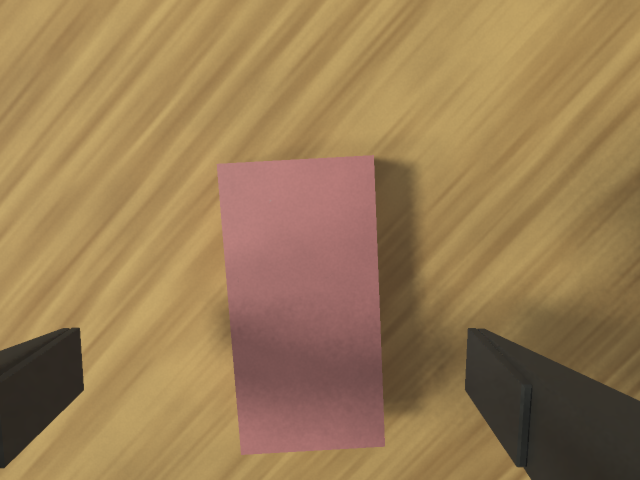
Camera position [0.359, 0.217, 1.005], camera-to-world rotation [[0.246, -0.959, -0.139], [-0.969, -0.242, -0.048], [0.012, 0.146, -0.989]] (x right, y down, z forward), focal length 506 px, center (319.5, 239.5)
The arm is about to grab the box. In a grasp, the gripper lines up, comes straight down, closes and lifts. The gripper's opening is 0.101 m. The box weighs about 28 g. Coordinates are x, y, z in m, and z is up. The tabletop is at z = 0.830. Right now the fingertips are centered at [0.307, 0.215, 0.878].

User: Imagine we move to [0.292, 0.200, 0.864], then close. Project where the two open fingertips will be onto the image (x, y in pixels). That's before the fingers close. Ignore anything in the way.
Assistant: [144, 399] and [484, 399]

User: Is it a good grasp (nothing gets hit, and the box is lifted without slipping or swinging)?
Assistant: No.

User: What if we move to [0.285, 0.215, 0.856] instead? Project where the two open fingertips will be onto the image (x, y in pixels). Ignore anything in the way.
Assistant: [101, 398] and [425, 397]

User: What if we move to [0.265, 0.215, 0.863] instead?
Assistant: [78, 470] and [411, 469]

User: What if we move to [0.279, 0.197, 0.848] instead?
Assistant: [160, 416] and [465, 416]

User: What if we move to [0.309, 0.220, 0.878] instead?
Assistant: [62, 346] and [446, 347]
